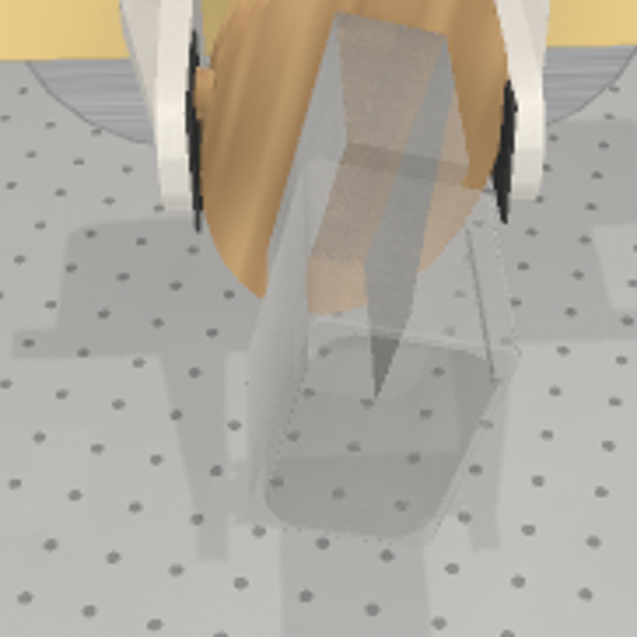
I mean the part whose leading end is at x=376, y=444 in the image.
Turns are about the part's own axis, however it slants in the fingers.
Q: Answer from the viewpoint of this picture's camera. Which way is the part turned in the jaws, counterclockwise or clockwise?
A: clockwise
